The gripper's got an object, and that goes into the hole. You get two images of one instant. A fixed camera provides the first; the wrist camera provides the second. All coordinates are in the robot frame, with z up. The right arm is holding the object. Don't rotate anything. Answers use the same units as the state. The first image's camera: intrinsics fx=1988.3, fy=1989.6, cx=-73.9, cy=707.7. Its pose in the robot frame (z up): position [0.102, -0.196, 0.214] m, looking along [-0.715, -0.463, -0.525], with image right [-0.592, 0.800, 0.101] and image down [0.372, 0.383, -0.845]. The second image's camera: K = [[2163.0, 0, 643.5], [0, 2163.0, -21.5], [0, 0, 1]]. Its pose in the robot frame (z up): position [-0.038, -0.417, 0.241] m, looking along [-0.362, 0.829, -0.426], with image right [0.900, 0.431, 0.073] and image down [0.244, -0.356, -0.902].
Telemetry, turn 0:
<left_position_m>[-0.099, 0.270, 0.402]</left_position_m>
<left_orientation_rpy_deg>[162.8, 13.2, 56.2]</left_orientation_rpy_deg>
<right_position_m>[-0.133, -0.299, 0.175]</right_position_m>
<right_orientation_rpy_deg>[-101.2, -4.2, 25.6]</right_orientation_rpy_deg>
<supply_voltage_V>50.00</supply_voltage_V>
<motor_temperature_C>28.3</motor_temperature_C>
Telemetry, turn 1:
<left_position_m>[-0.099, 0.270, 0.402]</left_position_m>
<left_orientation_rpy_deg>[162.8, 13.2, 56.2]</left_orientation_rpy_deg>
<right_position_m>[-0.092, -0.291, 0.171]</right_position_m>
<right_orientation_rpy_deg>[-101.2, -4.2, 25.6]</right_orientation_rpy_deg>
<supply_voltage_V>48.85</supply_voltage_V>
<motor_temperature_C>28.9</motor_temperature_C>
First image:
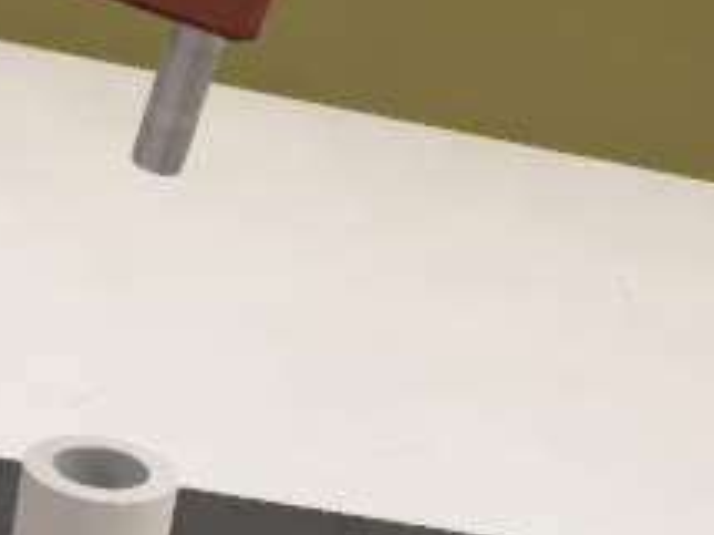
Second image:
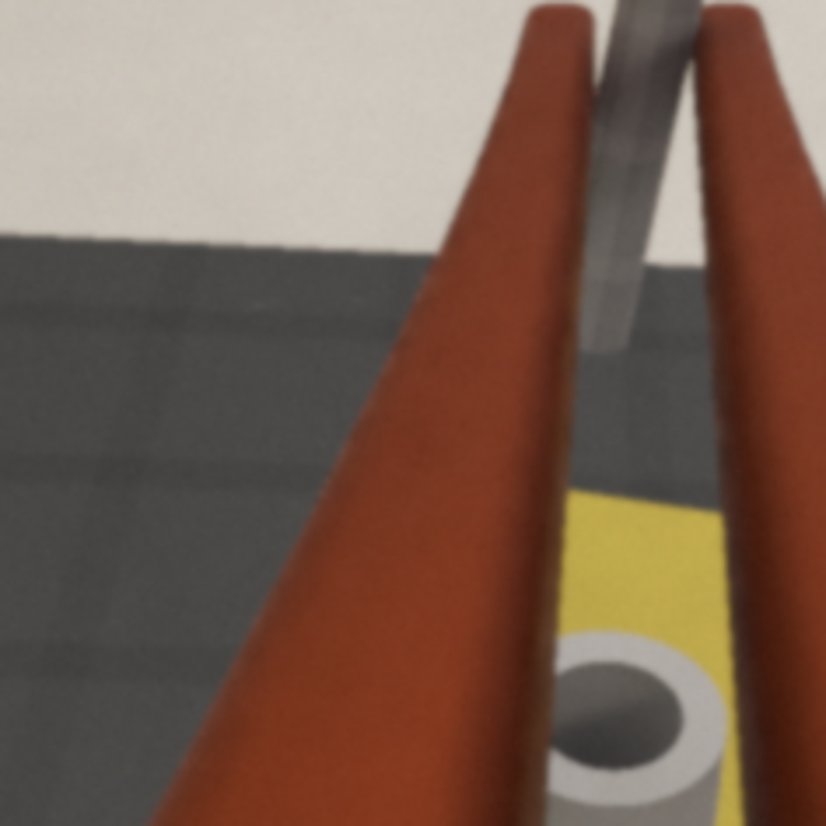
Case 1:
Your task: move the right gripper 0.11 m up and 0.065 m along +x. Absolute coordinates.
[-0.027, -0.291, 0.281]
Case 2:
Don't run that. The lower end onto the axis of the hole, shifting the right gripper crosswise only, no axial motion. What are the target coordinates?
[-0.088, -0.290, 0.171]
